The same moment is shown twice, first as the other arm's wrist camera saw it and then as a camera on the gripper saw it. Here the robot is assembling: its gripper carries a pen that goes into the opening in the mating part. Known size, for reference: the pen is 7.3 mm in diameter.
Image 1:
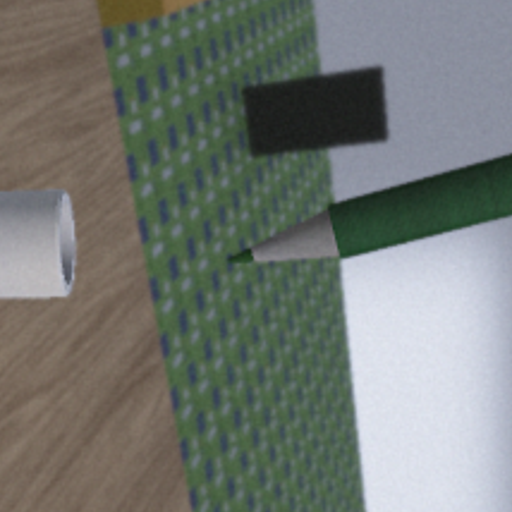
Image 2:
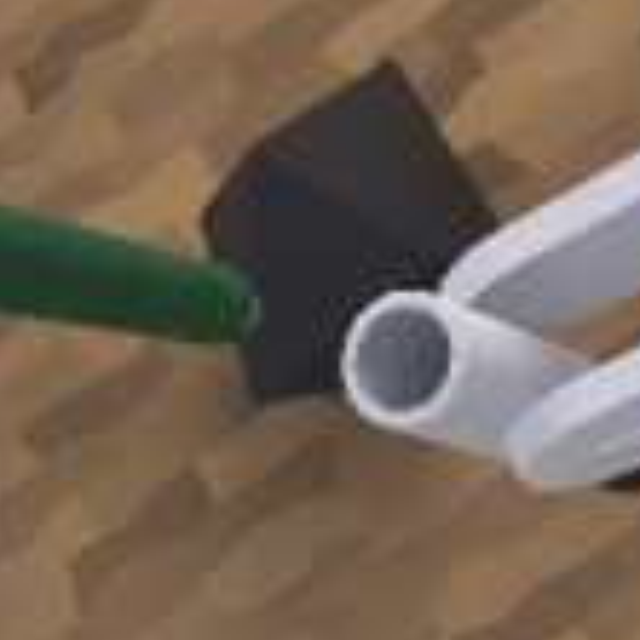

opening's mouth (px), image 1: (67, 243)
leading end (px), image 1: (227, 261)
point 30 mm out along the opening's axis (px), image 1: (301, 236)
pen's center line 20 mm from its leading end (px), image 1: (383, 219)
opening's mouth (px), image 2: (402, 358)
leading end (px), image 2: (260, 315)
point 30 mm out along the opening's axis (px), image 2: (243, 304)
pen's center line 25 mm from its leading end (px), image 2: (171, 296)
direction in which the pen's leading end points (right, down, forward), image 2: [0.33, -0.01, 0.94]
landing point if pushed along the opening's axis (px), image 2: (368, 351)
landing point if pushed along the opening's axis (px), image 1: (71, 264)
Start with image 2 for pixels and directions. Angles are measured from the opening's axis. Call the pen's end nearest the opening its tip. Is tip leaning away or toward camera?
away
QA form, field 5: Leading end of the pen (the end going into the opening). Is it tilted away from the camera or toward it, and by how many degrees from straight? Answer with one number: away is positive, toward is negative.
16°
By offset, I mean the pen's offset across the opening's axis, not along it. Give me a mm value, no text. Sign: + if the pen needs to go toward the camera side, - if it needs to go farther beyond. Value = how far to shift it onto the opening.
4.0
